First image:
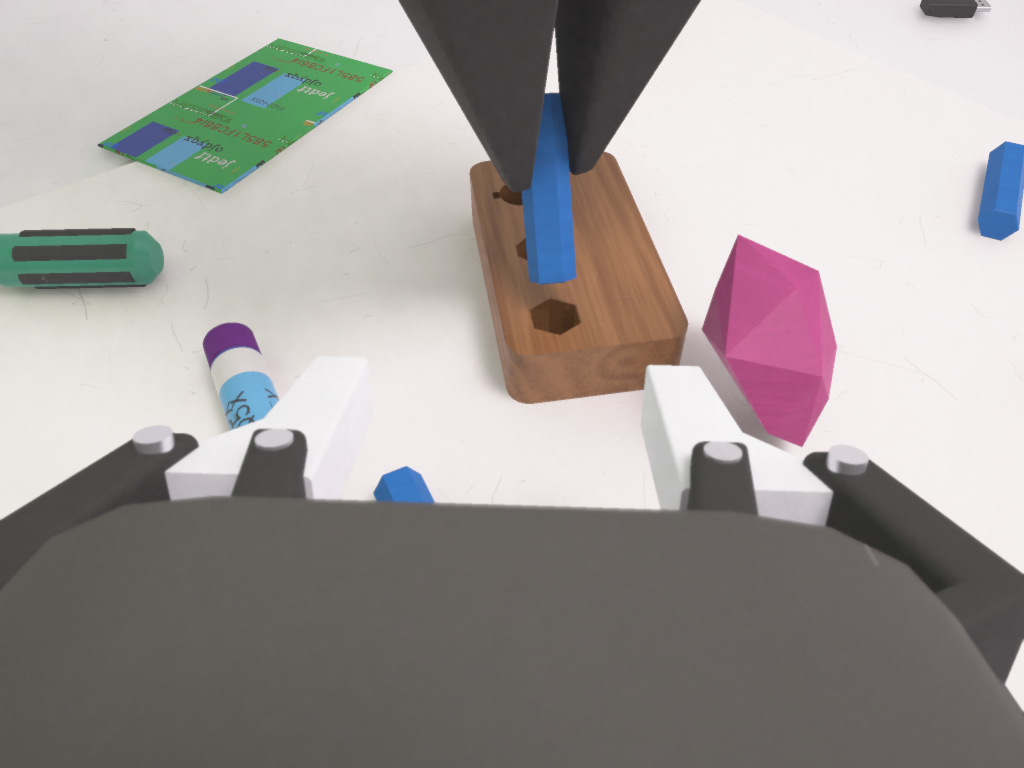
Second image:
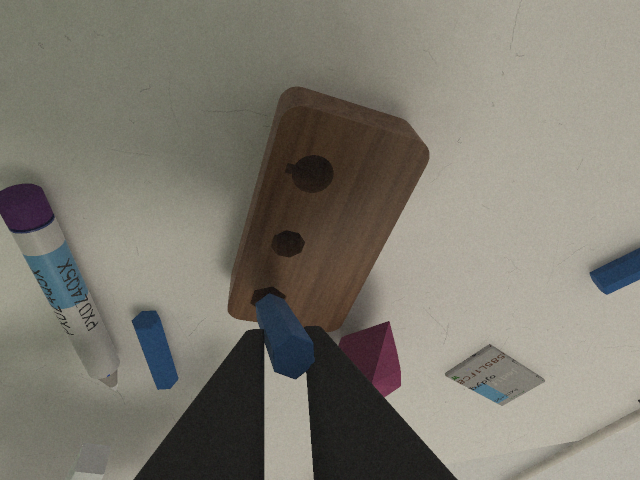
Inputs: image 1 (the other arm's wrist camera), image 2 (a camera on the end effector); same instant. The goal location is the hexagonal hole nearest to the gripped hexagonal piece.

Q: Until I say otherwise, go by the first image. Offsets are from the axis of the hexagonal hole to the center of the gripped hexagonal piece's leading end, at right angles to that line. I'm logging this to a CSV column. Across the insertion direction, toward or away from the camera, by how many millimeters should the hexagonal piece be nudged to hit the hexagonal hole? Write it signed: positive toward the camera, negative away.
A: 3.7
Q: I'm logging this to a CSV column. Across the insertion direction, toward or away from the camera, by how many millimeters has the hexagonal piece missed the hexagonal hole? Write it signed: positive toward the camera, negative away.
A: -3.7
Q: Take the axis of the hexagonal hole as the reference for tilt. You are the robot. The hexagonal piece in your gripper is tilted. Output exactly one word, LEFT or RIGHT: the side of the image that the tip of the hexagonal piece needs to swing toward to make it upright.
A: LEFT
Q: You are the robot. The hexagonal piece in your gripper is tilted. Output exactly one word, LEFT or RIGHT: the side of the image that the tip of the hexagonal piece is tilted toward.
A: RIGHT
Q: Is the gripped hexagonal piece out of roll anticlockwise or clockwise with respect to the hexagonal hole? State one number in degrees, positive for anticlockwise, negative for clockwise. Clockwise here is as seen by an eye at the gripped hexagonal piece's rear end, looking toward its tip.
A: 17
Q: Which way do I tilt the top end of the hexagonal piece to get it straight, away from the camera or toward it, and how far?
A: Toward the camera, 31 degrees
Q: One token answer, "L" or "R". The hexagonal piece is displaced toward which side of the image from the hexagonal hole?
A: L
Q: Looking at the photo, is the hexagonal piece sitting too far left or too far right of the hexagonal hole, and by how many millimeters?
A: Too far left, 0.8 mm
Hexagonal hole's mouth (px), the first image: [554, 315]
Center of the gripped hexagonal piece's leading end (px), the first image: [552, 280]
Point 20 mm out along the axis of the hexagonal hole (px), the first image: [557, 250]
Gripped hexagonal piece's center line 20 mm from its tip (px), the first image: [546, 194]
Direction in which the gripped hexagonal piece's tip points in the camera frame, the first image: [0.09, 0.95, 0.29]
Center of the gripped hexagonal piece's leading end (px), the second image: [270, 309]
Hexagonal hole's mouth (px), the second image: [267, 300]
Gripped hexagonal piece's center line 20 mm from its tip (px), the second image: [279, 328]
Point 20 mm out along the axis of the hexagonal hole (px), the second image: [267, 345]
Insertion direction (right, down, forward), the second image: [-0.10, -0.59, 0.80]
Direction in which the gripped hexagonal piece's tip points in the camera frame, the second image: [-0.25, -0.10, 0.96]
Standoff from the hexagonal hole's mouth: 0.80 cm
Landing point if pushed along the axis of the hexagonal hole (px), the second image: [270, 292]
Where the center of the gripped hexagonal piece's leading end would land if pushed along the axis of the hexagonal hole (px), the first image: [551, 305]
